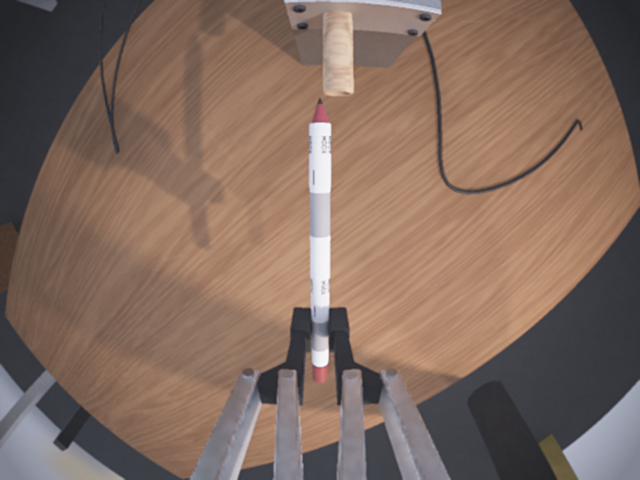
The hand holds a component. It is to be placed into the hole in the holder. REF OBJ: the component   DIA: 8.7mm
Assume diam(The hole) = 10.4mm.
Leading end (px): (319, 98)
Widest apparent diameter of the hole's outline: 24 px
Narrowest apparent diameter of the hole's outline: 5 px
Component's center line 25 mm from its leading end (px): (319, 156)
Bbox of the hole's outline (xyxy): [326, 91, 350, 95]
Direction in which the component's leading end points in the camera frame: [0.00, -0.95, -0.32]
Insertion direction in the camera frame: [0.00, -0.95, -0.32]
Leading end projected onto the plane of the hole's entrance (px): (319, 91)
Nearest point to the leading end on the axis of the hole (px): (338, 99)

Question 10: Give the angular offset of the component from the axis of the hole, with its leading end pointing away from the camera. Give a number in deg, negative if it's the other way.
0

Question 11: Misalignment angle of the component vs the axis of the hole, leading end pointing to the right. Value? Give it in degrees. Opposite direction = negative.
0

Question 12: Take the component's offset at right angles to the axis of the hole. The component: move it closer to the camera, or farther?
Farther

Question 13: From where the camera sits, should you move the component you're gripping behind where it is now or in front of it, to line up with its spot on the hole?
Behind
